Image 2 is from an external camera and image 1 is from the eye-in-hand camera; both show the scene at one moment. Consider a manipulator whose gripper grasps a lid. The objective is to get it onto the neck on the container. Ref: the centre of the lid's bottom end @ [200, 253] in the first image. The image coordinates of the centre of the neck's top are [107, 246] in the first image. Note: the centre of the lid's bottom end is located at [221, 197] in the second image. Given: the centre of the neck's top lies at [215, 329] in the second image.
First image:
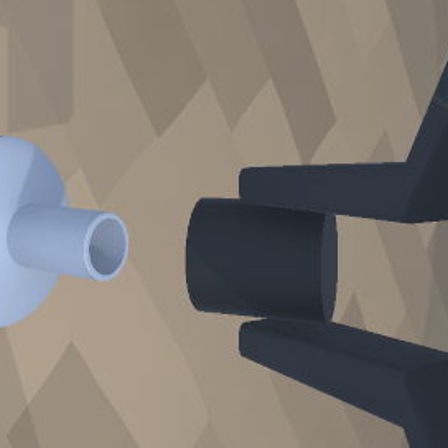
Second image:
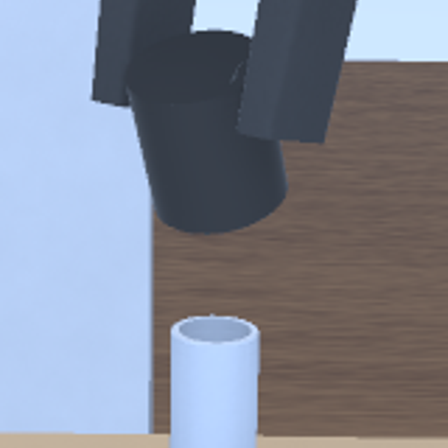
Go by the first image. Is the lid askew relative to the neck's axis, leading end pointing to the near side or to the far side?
Near side
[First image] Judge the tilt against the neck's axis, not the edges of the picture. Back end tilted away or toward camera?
away
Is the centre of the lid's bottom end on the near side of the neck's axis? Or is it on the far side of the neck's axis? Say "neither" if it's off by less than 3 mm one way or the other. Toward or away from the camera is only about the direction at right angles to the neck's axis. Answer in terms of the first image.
neither
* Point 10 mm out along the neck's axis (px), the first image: [161, 254]
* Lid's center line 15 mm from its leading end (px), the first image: [313, 261]
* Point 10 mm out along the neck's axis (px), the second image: [216, 248]
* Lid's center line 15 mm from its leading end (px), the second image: [197, 82]
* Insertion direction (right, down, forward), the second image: [-0.04, 0.90, 0.44]
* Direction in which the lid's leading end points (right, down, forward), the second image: [0.14, 0.73, 0.67]
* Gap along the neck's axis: 1.63 cm
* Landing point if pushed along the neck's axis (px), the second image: [219, 332]
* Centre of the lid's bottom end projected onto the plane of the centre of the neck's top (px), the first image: [109, 240]
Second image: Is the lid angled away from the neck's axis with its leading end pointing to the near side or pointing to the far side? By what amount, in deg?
Far side, 15.8 deg
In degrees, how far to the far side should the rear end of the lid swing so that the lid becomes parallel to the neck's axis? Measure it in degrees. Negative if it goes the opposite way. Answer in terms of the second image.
15.8
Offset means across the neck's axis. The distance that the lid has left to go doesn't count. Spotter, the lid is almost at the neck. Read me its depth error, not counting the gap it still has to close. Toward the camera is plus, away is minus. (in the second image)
+0.8 mm
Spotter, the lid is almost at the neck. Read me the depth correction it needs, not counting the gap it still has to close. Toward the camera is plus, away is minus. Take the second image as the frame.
-0.8 mm
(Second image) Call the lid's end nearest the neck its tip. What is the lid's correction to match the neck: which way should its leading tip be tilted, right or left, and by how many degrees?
Left, 10.9 degrees
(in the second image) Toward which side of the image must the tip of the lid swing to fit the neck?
Left
